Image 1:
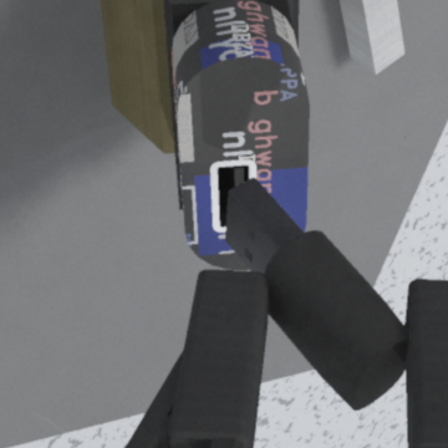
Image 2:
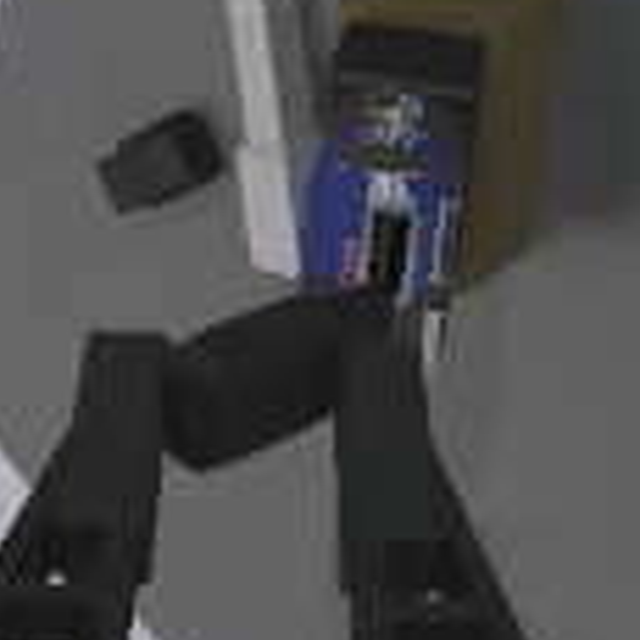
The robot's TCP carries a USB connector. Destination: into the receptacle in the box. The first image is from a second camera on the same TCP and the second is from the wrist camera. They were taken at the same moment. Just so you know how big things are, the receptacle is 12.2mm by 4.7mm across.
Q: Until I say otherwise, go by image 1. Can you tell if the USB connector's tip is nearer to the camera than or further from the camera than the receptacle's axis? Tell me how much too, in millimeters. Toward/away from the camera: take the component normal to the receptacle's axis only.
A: nearer, 5 mm

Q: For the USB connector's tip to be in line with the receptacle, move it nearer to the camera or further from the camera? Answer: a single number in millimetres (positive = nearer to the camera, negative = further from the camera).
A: -5

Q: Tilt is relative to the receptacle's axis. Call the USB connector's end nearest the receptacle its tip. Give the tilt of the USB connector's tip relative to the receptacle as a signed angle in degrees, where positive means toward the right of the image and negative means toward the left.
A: -29°

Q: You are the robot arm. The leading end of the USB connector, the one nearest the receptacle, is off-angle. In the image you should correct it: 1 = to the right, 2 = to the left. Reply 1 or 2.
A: 1

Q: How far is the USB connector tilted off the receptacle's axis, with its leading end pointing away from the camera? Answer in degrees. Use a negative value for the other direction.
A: -15

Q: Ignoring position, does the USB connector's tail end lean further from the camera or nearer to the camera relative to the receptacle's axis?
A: further
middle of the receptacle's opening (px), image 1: [234, 196]
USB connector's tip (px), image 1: [238, 208]
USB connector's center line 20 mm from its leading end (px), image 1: [327, 310]
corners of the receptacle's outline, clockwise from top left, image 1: [217, 166], [249, 164], [250, 224], [219, 227]
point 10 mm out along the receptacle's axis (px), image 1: [240, 243]
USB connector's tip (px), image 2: [374, 330]
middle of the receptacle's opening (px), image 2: [388, 254]
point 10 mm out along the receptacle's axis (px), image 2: [376, 300]
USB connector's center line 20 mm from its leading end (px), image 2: [265, 377]
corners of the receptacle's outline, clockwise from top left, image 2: [374, 210], [412, 215], [402, 297], [365, 291]
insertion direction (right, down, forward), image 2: [0.22, -0.50, 0.84]
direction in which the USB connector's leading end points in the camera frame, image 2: [0.67, -0.18, 0.72]
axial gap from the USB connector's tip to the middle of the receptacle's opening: 9 mm
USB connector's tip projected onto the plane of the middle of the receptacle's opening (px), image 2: [384, 290]
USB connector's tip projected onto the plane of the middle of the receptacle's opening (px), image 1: [233, 168]

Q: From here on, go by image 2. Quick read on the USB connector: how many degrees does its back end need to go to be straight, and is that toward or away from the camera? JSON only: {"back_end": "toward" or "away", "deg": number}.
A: {"back_end": "away", "deg": 9}

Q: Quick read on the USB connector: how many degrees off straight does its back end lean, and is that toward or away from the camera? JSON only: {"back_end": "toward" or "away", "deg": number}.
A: {"back_end": "toward", "deg": 9}

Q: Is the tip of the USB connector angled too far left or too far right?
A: Too far right

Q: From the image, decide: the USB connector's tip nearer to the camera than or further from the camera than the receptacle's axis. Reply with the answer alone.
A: further

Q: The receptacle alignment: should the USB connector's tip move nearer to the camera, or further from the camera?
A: nearer
